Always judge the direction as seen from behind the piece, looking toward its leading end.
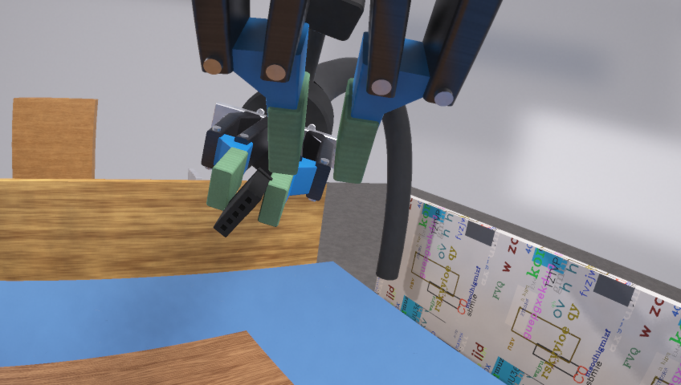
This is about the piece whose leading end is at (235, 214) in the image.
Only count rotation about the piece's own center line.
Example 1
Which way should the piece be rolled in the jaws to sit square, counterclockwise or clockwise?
Clockwise

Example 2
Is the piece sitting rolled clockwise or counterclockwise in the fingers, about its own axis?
Counterclockwise
